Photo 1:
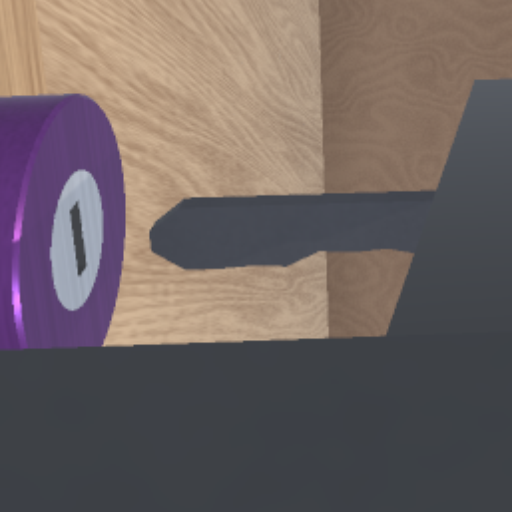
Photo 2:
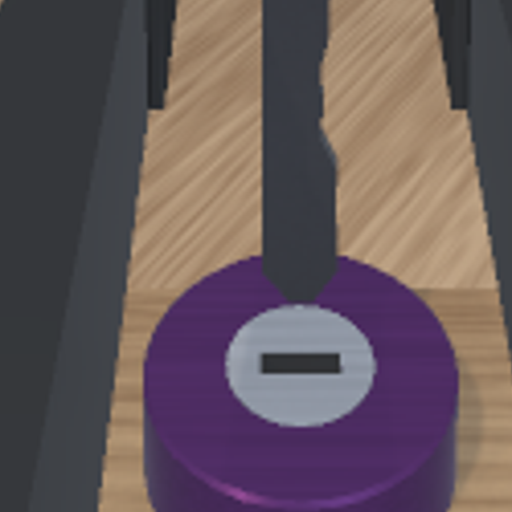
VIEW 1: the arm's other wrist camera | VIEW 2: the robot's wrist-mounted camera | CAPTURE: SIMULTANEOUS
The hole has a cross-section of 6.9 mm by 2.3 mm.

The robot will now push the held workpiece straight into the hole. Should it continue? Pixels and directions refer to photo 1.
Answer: Yes. It's lined up and straight, so slide it straight in.
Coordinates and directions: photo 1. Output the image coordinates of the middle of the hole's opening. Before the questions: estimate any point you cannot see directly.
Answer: [78, 239]
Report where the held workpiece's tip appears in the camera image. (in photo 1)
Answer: [153, 236]
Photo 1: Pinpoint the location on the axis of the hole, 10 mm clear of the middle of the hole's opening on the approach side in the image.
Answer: [184, 235]
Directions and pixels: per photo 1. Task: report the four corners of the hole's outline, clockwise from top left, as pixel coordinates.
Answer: [78, 199], [86, 266], [78, 278], [69, 211]
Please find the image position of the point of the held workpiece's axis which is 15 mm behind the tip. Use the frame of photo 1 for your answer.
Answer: [312, 231]
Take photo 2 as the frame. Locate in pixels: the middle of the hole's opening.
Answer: [300, 363]
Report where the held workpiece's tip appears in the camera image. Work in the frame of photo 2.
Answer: [300, 292]
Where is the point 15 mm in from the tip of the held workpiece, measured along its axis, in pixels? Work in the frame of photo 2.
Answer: [302, 138]
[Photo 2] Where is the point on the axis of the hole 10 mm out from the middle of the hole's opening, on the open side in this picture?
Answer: [300, 263]
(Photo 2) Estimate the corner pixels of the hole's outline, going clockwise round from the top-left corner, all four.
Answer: [259, 352], [340, 352], [341, 374], [259, 374]
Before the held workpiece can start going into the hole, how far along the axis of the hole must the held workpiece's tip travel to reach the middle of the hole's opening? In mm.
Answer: 7 mm
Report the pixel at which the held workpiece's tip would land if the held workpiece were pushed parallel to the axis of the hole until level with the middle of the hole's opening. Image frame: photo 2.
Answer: [300, 363]
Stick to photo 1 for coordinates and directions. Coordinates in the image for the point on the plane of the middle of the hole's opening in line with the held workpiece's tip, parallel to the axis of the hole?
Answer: [78, 239]
